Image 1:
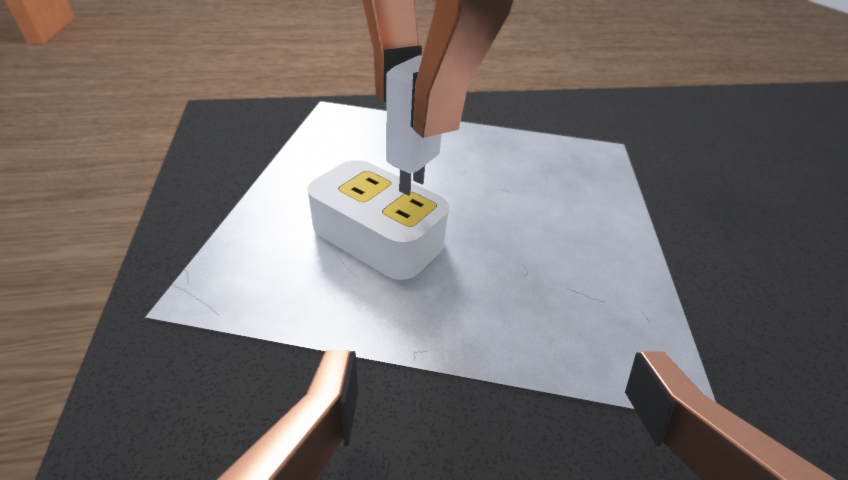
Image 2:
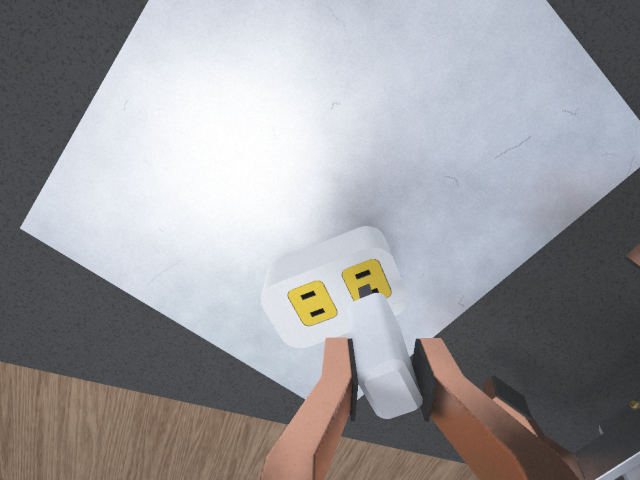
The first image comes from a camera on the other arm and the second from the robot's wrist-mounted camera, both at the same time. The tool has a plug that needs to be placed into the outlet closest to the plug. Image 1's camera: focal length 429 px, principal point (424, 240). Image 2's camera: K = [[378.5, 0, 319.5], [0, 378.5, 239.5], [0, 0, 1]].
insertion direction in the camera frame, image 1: [-0.07, 0.74, 0.67]
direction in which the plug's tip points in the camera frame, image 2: [-0.01, -0.42, 0.91]
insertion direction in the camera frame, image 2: [-0.01, -0.42, 0.91]
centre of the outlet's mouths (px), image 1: (409, 208)
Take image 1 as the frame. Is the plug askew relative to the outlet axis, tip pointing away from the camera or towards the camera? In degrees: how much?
0°
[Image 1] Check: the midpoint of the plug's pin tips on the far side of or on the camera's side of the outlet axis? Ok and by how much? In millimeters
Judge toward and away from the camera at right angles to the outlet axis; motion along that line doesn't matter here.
1.0 mm to the far side
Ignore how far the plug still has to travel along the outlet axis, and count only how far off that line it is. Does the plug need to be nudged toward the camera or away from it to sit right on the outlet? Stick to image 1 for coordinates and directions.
Toward it
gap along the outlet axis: 13.0 mm
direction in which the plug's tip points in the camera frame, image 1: [-0.07, 0.74, 0.67]
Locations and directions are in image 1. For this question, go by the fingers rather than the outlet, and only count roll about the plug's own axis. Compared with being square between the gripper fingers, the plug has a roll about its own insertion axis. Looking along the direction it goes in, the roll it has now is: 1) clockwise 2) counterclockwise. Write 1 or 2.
2
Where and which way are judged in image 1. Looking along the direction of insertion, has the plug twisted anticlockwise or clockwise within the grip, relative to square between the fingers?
anticlockwise
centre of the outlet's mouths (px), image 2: (367, 283)
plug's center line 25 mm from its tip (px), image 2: (375, 326)
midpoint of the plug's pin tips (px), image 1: (411, 188)
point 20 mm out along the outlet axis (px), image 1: (411, 178)
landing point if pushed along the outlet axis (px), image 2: (365, 282)
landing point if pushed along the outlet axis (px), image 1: (410, 207)
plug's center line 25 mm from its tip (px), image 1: (413, 146)
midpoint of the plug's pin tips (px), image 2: (368, 295)
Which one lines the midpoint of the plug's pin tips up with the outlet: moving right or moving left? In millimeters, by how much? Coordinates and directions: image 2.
0.5 mm right
